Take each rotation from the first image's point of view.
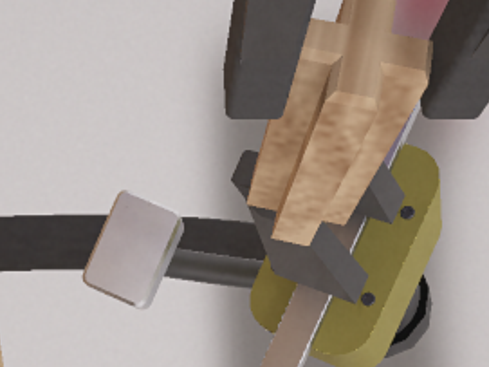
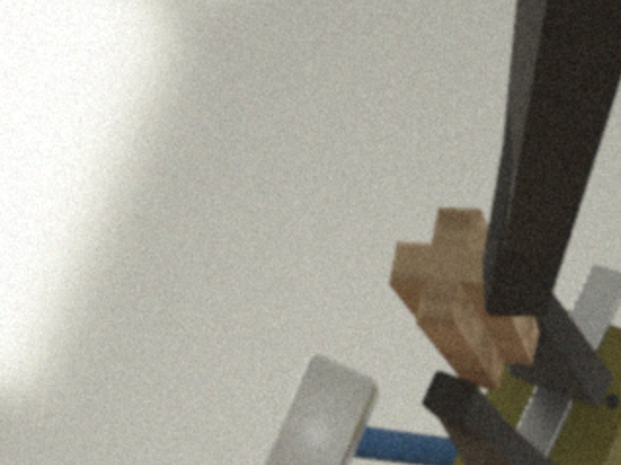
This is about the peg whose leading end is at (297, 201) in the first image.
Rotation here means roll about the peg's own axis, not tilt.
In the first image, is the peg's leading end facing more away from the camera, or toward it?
away
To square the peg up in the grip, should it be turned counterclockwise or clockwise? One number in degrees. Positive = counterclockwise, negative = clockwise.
14
